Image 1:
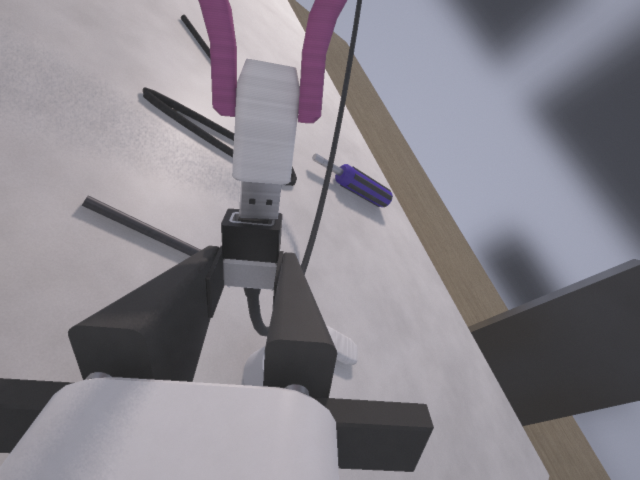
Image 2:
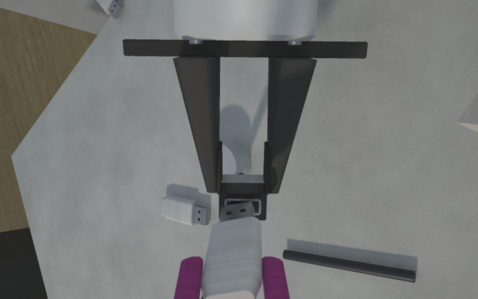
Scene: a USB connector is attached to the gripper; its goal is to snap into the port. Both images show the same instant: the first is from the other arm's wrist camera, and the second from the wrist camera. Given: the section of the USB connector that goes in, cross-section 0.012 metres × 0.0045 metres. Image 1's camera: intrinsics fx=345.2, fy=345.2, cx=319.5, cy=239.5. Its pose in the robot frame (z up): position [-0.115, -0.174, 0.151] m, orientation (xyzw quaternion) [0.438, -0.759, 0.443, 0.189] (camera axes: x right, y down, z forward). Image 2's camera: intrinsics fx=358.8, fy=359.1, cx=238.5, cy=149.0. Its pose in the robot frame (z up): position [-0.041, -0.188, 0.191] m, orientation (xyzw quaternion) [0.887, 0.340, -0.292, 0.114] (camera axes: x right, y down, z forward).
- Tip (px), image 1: (258, 216)
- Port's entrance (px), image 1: (252, 218)
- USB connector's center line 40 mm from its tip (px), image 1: (270, 82)
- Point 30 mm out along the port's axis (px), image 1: (253, 125)
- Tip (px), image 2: (238, 208)
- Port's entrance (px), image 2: (242, 206)
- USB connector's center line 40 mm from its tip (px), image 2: (230, 287)
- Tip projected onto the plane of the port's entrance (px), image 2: (238, 207)
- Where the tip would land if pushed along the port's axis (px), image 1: (258, 219)

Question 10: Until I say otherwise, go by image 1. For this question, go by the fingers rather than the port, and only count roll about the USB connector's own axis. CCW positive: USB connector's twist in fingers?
+15°

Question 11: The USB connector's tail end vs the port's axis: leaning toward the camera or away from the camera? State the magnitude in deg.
Away, 11°

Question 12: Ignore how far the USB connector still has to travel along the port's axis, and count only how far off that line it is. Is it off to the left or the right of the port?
right

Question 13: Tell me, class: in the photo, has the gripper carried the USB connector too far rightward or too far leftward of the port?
It has carried it too far rightward.

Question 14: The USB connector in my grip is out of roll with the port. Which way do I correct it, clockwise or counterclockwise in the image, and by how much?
Clockwise, by 15°.

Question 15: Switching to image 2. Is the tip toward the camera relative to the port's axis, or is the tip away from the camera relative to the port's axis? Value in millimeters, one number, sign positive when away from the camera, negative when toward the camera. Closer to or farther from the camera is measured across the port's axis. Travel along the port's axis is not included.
+0.2
